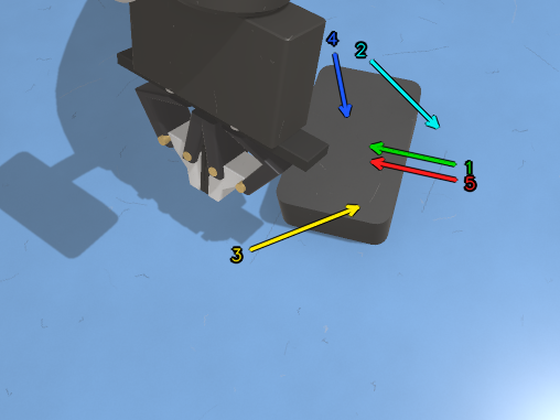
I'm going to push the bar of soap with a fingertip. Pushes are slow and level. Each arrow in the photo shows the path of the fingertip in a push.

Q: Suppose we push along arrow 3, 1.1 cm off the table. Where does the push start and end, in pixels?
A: From (251, 249) to (357, 207)

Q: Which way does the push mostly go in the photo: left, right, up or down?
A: right

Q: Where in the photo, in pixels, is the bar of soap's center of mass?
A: (352, 151)

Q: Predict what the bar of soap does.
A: It slides, and turns counterclockwise by about 20° (seen from above).
